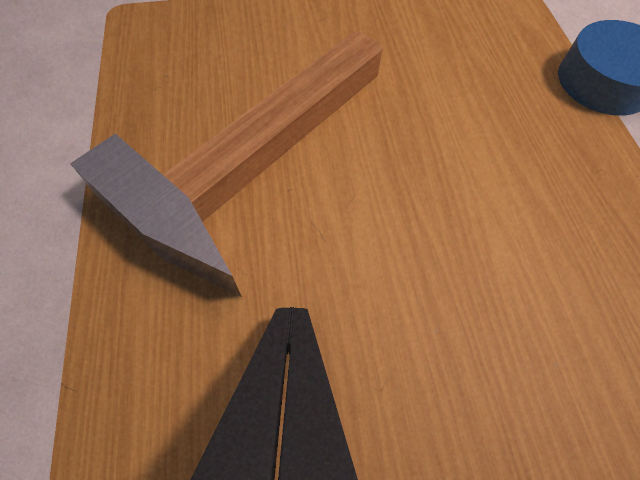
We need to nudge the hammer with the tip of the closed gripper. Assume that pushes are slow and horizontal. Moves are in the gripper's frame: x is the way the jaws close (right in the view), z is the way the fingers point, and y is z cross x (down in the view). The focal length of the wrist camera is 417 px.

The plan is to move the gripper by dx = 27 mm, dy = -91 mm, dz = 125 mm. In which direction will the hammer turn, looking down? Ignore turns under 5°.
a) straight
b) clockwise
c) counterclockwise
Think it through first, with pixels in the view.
The push goes from (292, 312) to (347, 62).
In the view, it goes mostly up.
The center of mass is at (166, 199).
The push's line passes right of the center of mass.
Pushing up, right of the center of mass, turns it counterclockwise.
Answer: c
